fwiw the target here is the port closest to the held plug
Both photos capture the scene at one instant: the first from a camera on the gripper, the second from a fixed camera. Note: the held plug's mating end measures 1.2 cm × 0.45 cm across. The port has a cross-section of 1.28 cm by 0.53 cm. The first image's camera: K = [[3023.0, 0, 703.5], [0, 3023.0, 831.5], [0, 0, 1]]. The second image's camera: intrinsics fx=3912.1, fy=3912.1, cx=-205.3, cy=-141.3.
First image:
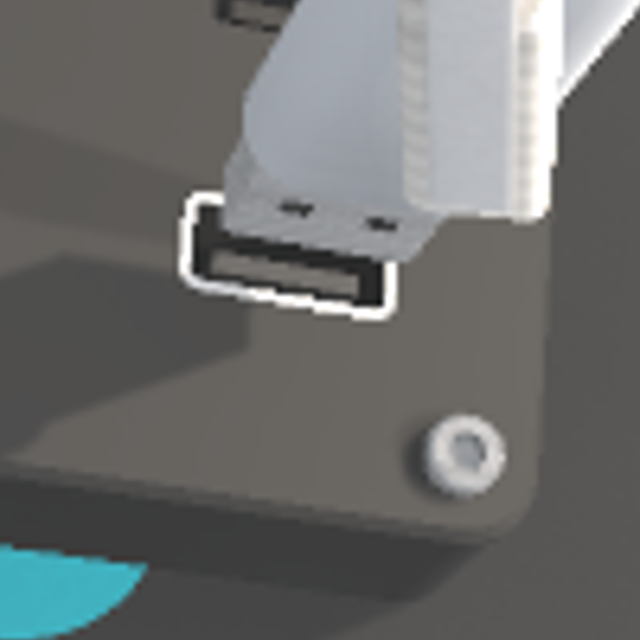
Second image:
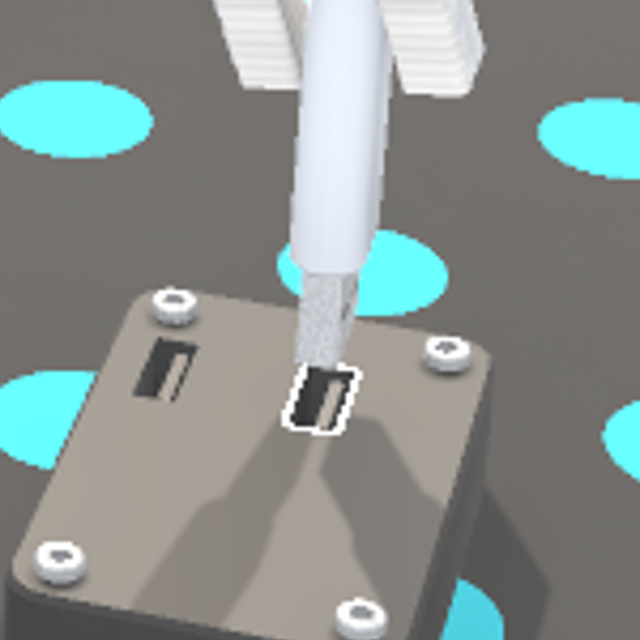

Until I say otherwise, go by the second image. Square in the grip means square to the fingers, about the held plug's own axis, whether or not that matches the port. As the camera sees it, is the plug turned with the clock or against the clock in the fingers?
against
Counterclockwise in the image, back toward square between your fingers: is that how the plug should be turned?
No
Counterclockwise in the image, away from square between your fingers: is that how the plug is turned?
Yes
